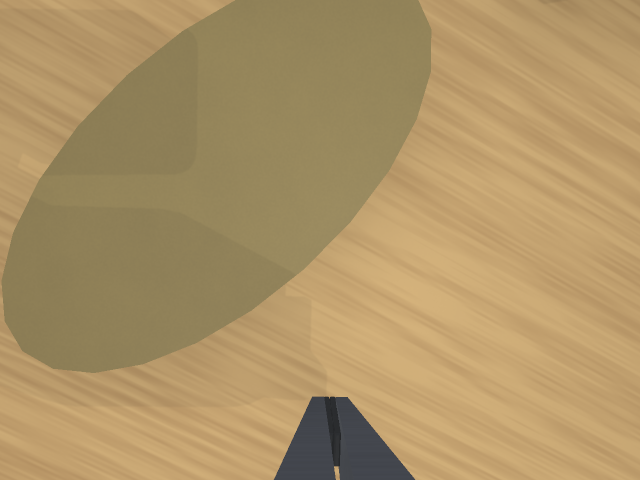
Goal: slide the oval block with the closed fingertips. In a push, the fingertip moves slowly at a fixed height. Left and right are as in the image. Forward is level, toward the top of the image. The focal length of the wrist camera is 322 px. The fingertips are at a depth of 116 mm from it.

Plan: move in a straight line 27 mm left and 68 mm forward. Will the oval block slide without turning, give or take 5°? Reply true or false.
true

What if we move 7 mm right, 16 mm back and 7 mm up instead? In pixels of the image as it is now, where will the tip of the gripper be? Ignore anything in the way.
(349, 465)

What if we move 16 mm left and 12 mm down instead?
(285, 394)

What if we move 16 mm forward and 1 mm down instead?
(328, 366)
